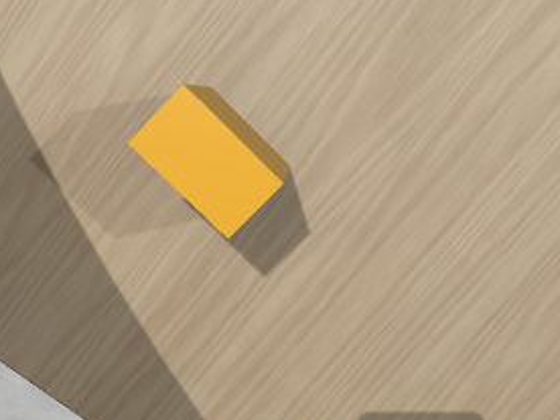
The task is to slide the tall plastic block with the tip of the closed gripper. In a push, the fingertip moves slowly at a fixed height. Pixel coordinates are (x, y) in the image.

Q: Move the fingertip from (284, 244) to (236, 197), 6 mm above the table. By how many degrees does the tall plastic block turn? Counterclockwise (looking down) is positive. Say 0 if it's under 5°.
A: -33
